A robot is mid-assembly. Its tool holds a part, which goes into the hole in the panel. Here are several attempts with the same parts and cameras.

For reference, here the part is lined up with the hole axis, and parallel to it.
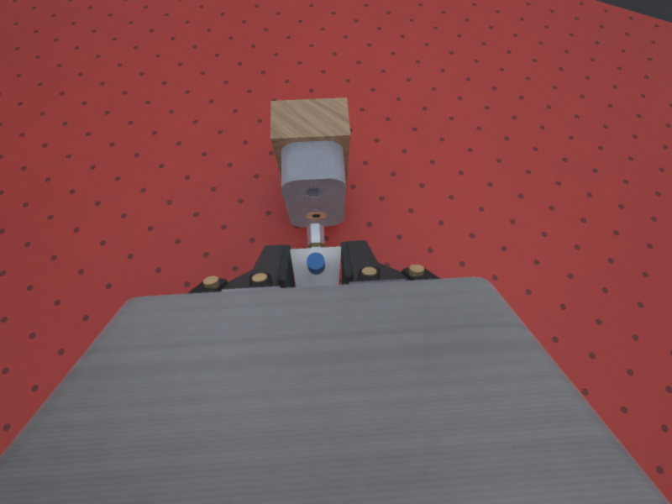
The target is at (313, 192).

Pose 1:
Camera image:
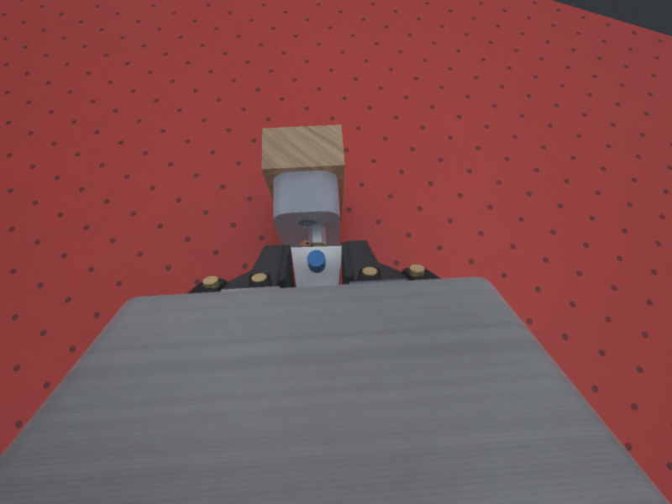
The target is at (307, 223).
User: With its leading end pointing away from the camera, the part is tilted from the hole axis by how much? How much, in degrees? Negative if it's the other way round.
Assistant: +4

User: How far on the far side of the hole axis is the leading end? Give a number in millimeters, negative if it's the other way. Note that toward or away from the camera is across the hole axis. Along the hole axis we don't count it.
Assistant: +1.0
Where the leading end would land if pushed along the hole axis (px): (317, 224)

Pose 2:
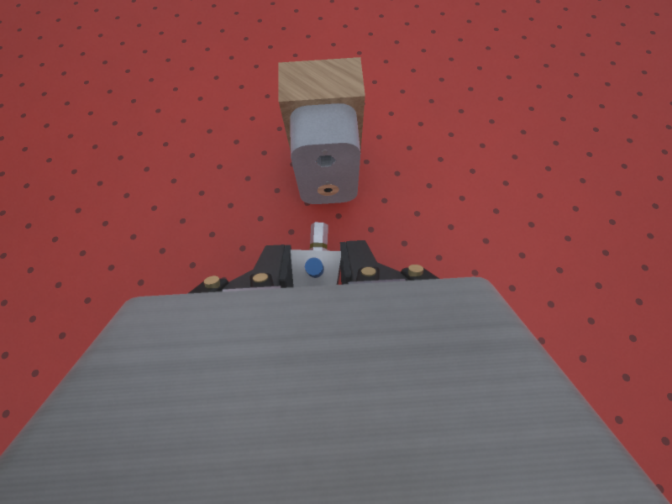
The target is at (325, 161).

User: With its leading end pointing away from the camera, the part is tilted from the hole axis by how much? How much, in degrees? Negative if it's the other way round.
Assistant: -8

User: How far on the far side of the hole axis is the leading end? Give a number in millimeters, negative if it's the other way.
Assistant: +11.8

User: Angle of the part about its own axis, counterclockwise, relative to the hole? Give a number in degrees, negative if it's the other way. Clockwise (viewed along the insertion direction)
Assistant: +1
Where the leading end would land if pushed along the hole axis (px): (317, 177)

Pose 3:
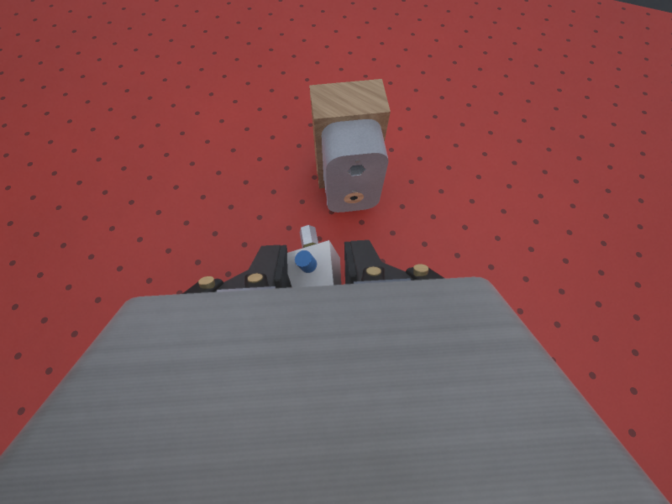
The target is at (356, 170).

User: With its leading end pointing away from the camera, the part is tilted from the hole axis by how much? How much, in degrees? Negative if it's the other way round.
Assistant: +3

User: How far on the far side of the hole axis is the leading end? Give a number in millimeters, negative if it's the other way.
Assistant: +2.3

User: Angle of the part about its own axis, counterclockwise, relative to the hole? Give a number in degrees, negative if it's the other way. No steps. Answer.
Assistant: +14
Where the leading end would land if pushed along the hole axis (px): (302, 181)
